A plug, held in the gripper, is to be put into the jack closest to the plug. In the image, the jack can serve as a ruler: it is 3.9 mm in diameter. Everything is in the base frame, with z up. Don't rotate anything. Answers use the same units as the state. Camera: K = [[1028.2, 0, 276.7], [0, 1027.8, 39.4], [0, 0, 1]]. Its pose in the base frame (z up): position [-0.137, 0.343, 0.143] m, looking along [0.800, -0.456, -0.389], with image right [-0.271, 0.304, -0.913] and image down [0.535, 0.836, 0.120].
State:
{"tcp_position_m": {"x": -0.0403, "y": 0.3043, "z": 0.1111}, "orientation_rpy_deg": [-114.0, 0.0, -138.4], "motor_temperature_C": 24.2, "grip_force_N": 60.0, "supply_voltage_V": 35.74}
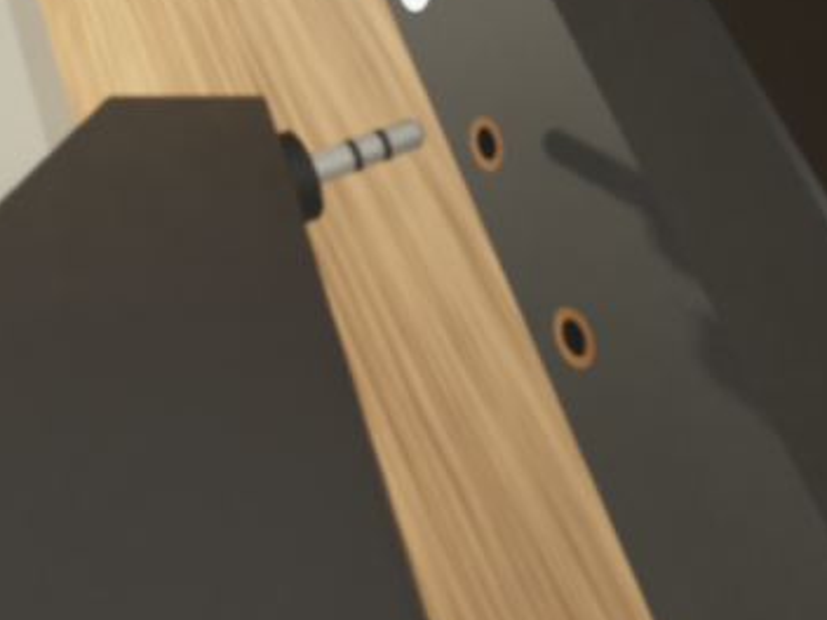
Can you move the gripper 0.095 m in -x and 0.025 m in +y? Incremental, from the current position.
{"x": -0.0950, "y": 0.0250, "z": 0.0000}
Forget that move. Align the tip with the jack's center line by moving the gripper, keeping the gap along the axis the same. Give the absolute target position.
{"x": -0.0385, "y": 0.3064, "z": 0.1111}
